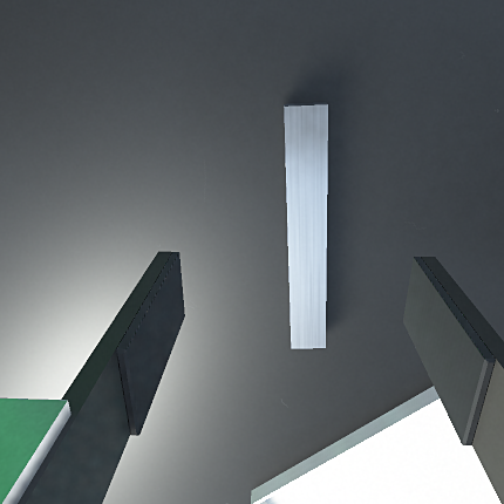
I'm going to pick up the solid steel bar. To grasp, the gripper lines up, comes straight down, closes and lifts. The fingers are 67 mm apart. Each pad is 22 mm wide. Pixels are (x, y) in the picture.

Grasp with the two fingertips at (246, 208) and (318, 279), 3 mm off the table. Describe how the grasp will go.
A finger hits the solid steel bar on the way in.
